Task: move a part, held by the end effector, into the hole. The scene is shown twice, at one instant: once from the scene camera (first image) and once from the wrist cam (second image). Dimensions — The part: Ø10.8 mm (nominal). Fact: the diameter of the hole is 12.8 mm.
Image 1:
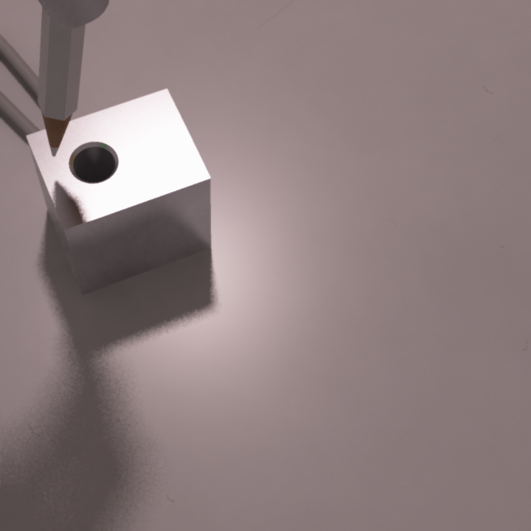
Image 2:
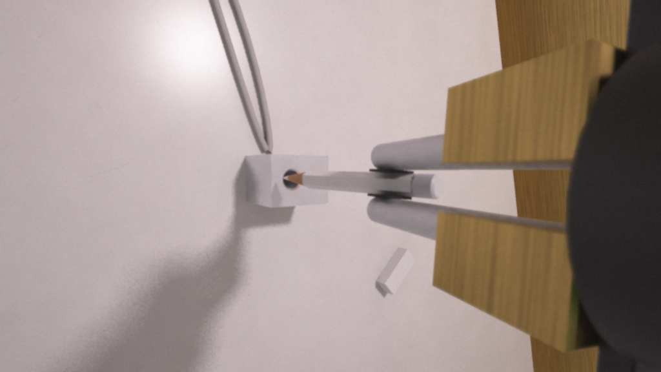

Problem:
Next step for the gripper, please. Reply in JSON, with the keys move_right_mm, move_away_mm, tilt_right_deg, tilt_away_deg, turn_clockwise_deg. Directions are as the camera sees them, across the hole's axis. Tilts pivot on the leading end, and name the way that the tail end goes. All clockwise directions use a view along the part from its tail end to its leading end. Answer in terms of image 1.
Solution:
{"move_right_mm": 11.0, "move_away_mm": 0.1, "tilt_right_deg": -11, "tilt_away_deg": -1, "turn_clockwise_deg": 0}
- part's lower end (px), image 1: (53, 155)
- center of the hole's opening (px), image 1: (93, 162)
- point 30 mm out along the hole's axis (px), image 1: (82, 104)
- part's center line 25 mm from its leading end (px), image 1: (57, 101)
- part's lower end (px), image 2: (283, 177)
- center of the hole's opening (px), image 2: (292, 179)
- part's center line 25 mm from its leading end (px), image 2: (310, 179)
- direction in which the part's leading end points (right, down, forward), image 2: [-0.72, -0.05, 0.69]
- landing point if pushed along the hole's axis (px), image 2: (278, 177)
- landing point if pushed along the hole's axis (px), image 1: (57, 170)
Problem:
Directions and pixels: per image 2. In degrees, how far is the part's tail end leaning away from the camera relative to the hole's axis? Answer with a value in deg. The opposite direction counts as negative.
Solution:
10.6
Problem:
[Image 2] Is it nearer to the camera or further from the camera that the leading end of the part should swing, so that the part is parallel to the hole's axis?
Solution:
further
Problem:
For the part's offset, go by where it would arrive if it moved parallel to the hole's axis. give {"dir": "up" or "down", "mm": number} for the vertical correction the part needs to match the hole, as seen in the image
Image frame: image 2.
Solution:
{"dir": "down", "mm": 0.7}
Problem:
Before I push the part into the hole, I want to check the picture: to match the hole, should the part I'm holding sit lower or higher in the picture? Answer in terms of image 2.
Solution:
lower
